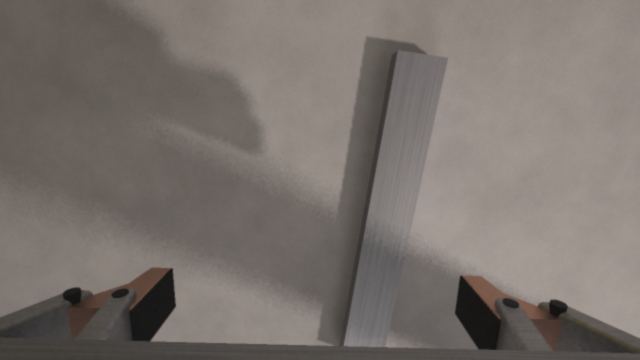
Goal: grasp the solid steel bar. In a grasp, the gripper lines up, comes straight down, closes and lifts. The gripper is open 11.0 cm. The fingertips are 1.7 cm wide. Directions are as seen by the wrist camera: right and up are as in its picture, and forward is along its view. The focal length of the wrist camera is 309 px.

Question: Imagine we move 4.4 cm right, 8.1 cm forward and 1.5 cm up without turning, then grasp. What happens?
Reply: It's held firmly, and lifts cleanly.

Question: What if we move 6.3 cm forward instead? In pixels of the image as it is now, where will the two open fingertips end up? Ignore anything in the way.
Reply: [224, 250] and [410, 255]

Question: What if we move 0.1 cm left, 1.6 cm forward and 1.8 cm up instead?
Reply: [189, 235] and [439, 241]
